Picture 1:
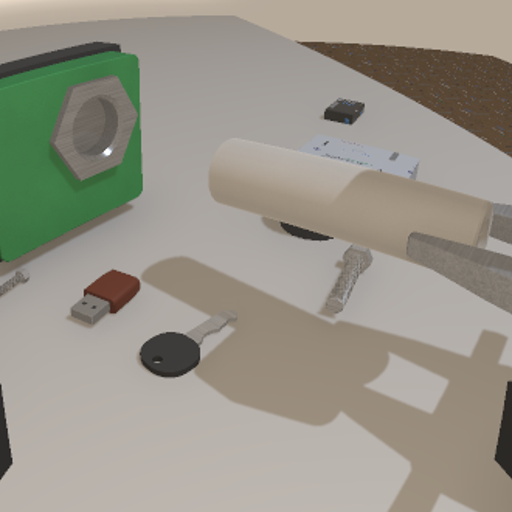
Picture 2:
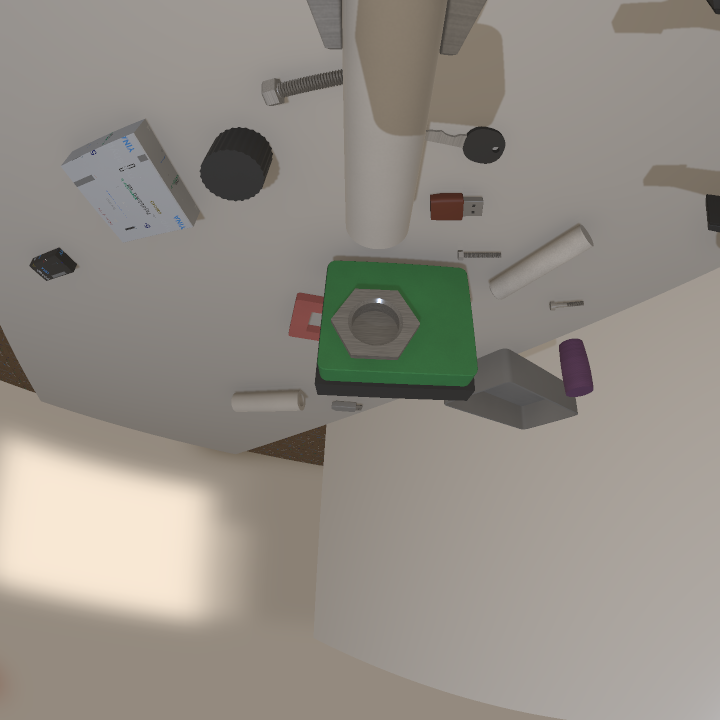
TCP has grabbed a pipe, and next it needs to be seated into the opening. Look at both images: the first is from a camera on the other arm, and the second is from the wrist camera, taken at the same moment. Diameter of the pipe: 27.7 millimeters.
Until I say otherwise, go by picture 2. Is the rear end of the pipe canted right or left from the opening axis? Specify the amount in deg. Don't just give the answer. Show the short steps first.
Tip at (377,224)
50 mm back along its center line: (384,132)
If it were straight, that would be at (383,127)
The difference has a component of 1.2 px right
At about 2.92 px/mm, that's 1.2 / 2.92 = 0.4 mm
Its rear end leans asin(0.4 / 50) = 0° that way
So: 0 degrees
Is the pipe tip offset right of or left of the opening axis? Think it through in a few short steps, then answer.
Tip at (377,224), opening at (375,321)
Gap along the axis ≈ 76.8 mm
Pushed straight in, it lands at (370,316)
Its miss has a component of 5.1 px left
Scale that way ≈ 1.66 px/mm
Offset = 5.1 / 1.66 = 3.1 mm
So: Left
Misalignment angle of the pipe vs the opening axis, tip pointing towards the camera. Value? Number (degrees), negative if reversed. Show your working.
If it were straight, the pipe would be seen about 46° from end-on
It's seen about 42° from end-on
Its rear end leans 46 - 42 = 4° closer to the camera, so its tip points farther from the camera
So: -4
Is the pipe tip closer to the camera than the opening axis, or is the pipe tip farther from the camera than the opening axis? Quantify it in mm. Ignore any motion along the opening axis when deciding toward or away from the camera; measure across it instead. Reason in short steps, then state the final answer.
Picture 2: tip at (377,224), opening at (375,321)
Picture 1: tip at (229,171), opening at (98,128)
Let g be the gap along the axis, d the offset away from picture 2's camera, and s the offset to the right in picture 2
s ≈ -3.1 mm
In picture 2 it looks 42.5 mm out along the axis: 0.52 g + 0.86 d + 0.01 s = 42.5
In picture 1 it looks 1.7 mm across the axis (down is positive): 0.91 d + 0.42 s = 1.7
Solving: g = 76.3 mm, d = 3.3 mm
So: Farther, 3.3 mm
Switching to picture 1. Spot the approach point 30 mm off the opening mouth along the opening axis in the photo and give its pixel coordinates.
(142,140)
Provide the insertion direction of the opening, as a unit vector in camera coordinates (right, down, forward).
[-0.80, -0.37, 0.47]
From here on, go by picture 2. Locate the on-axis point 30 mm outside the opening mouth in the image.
(378,292)
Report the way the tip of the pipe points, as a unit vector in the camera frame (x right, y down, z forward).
[-0.01, 0.36, 0.93]
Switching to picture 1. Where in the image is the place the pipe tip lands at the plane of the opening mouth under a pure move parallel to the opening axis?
(103,132)
